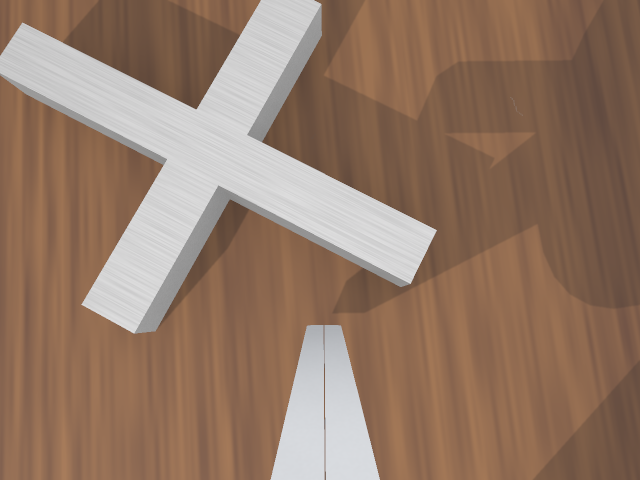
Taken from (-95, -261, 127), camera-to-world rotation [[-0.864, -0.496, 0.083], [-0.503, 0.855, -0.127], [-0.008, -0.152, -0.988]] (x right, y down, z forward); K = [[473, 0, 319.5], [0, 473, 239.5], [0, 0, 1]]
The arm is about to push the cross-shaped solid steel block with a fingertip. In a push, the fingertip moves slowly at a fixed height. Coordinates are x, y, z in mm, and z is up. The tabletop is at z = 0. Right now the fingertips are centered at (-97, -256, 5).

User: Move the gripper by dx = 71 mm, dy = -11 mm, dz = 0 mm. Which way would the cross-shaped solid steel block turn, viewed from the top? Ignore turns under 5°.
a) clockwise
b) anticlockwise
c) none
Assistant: a

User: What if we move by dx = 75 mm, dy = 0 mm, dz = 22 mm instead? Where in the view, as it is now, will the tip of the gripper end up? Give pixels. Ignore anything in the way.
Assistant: (28, 160)
